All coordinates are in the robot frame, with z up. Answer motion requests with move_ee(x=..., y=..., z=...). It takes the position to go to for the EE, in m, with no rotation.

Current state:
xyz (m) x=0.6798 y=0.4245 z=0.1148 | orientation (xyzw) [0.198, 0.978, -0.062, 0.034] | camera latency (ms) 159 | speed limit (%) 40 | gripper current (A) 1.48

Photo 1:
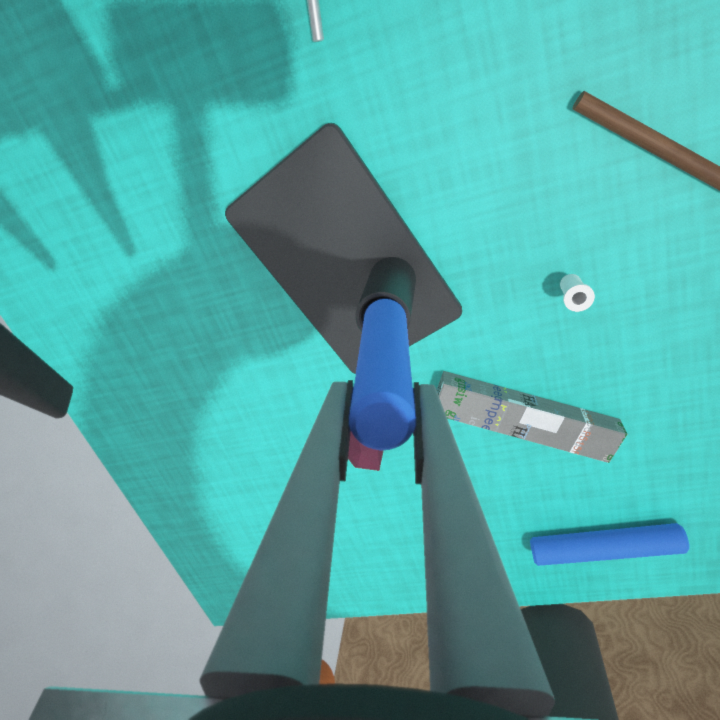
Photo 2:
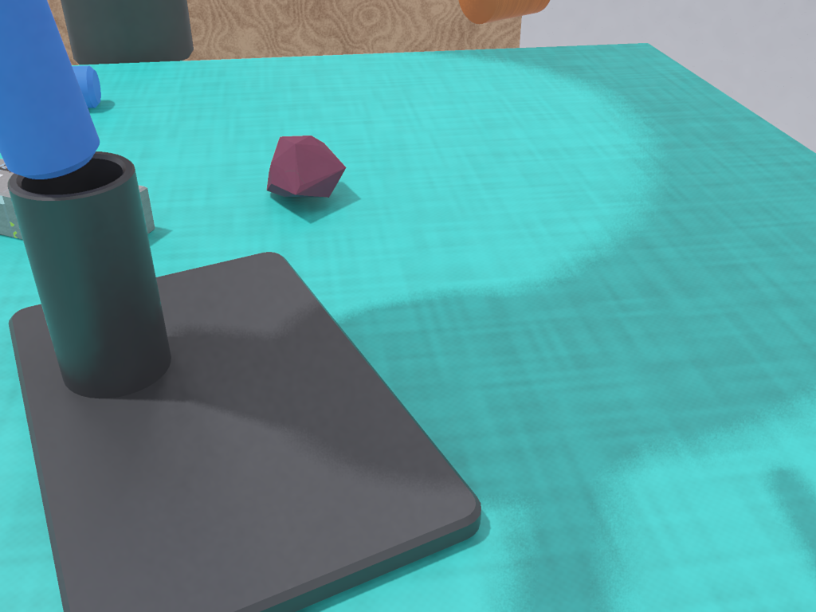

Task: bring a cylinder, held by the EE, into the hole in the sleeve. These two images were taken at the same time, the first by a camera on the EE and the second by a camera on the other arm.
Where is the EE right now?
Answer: x=0.6798 y=0.4245 z=0.1148
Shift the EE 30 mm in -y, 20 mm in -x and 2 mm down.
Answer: move_ee(x=0.6598, y=0.3945, z=0.1128)
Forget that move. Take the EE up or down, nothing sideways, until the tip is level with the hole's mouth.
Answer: move_ee(x=0.6798, y=0.4245, z=0.1120)
